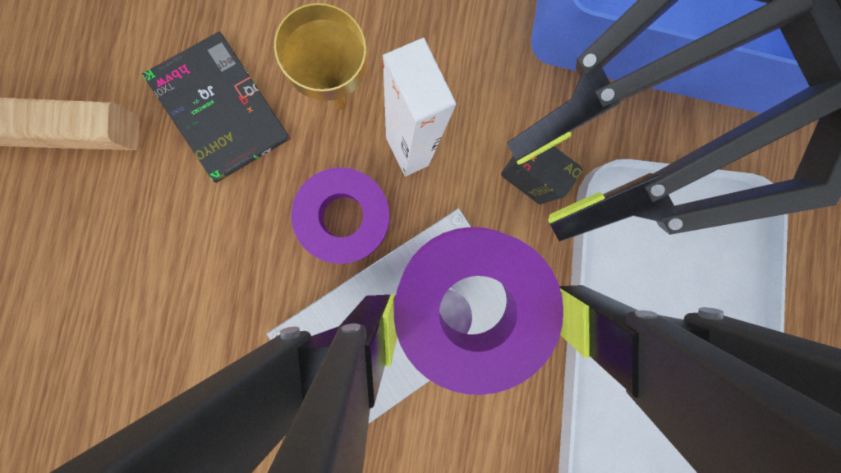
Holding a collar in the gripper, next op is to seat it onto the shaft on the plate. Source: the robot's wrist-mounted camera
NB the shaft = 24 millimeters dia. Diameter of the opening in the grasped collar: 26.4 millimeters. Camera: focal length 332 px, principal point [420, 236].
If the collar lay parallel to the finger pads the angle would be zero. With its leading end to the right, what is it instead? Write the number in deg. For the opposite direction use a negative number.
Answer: 0.0
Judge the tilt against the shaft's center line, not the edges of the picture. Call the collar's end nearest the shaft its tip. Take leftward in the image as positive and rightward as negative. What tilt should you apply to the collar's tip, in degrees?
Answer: 6.2°
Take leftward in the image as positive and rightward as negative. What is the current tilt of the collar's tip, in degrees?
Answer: -6.2°
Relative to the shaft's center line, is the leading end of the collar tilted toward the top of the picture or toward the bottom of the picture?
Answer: up
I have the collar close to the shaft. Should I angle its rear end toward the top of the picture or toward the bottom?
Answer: Top
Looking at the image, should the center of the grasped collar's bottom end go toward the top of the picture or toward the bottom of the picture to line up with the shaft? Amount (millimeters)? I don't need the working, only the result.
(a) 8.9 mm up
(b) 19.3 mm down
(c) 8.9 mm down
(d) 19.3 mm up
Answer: c
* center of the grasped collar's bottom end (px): [471, 301]
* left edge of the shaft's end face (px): [416, 318]
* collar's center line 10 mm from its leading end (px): [475, 309]
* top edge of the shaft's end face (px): [444, 289]
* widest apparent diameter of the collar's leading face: 149 px
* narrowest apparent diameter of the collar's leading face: 144 px
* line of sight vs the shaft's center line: 14.7 deg
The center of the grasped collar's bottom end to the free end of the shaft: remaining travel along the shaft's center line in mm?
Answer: Can't tell exactly from nearly end-on: probably 10 to 25 mm. A side view would settle it.
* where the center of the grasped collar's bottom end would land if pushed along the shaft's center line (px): [464, 296]
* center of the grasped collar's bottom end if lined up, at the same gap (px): [450, 324]
